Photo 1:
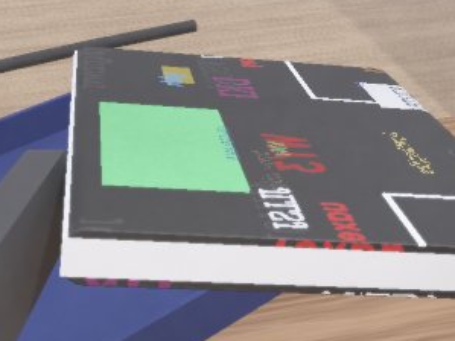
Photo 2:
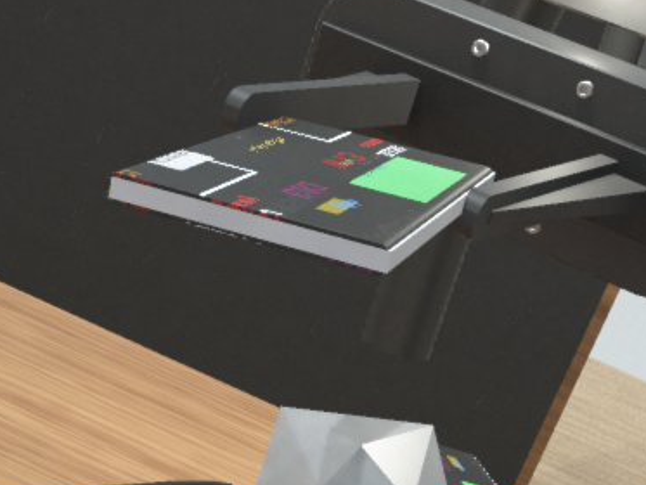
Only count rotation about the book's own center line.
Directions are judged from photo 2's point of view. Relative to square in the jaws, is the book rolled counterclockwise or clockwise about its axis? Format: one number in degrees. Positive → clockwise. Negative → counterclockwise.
-7

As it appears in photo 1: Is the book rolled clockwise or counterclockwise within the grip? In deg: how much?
7° clockwise
